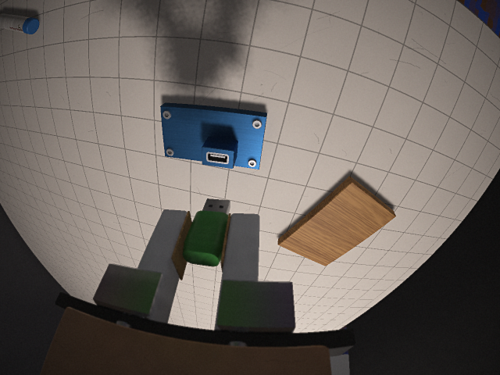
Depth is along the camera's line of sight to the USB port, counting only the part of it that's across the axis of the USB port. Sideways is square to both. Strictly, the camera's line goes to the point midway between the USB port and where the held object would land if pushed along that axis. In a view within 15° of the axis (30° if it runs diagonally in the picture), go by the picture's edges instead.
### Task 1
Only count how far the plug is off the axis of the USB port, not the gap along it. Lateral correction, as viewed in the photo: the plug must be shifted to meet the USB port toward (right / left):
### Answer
Left
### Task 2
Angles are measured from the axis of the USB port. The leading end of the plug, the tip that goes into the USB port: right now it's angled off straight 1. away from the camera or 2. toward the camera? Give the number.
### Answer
1
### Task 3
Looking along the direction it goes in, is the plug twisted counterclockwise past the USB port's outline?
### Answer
Yes.
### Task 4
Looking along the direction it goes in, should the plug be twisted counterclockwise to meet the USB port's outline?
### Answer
No.
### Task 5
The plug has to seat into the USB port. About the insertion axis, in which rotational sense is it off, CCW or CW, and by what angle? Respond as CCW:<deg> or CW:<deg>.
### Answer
CCW:6
